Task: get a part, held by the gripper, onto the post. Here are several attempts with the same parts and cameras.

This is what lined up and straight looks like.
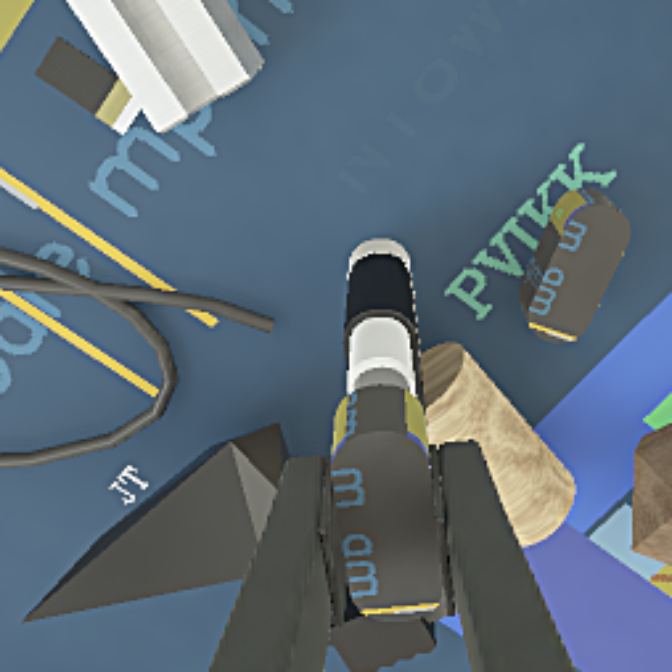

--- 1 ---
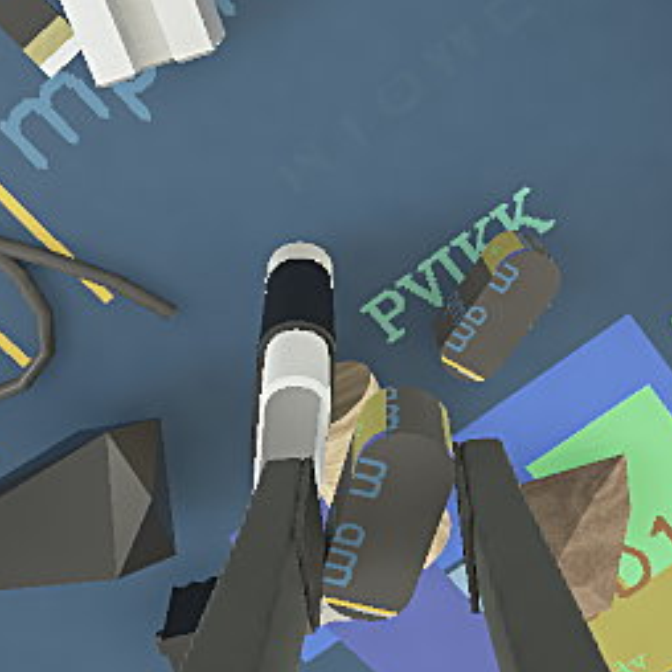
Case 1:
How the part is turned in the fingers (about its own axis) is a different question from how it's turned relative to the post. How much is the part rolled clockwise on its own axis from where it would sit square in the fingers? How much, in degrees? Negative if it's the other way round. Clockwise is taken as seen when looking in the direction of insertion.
+22
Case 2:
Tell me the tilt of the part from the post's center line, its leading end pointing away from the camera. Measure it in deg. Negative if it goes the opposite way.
+1
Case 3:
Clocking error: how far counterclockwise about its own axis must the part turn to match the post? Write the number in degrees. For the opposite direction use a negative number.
+9
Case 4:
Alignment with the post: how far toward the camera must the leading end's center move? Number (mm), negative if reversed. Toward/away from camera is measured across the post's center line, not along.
+2.9
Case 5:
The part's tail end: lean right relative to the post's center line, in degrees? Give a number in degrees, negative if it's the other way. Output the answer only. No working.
-5
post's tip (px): [290, 458]
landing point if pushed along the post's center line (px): [383, 462]
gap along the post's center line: 4.6 mm

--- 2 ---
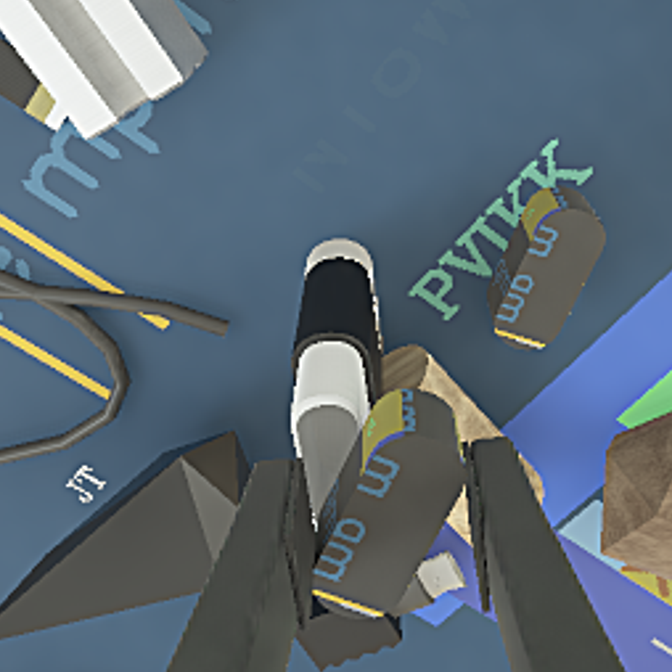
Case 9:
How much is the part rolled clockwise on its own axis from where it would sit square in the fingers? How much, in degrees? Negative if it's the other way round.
+31
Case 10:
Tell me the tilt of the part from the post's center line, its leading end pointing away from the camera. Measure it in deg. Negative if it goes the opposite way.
+5
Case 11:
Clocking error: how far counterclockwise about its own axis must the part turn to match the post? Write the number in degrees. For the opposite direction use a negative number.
+31
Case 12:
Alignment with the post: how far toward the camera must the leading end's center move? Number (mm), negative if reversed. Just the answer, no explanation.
-1.2
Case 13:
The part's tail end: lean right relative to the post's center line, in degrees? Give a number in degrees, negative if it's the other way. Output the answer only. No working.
-1
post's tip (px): [335, 472]
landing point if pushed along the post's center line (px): [385, 468]
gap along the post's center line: 2.1 mm

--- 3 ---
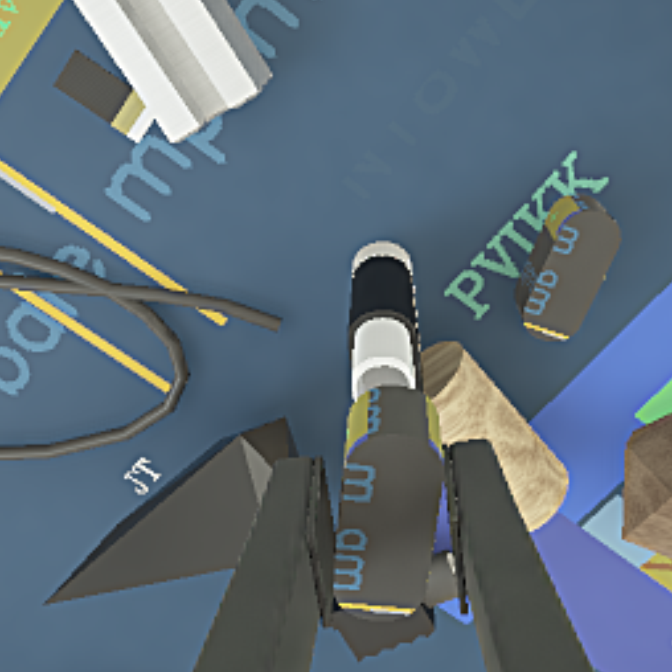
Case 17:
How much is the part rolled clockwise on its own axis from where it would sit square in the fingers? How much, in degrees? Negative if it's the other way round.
+13
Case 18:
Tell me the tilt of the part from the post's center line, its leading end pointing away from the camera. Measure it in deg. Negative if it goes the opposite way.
-1
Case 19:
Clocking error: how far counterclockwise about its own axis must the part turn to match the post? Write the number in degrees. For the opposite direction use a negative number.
+13
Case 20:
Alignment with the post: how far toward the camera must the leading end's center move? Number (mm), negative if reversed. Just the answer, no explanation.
-6.1
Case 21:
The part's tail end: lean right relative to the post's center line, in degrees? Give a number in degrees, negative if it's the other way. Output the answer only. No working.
0
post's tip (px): [388, 429]
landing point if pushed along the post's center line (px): [385, 409]
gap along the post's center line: 25.3 mm

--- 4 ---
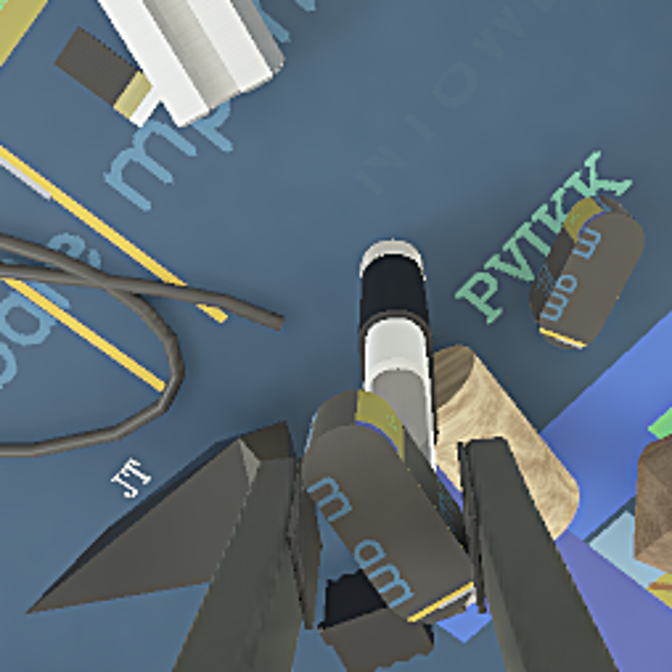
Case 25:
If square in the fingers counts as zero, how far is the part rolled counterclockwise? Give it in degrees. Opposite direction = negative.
+26
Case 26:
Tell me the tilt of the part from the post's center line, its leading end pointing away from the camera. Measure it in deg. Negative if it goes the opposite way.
+9
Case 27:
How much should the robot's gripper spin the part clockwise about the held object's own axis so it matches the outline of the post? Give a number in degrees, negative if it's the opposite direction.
+28
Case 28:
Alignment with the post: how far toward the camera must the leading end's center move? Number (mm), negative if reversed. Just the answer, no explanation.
+0.6
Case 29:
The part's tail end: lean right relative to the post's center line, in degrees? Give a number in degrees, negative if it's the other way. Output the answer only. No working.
-1
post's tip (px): [401, 436]
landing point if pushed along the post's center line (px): [388, 439]
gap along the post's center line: 15.0 mm
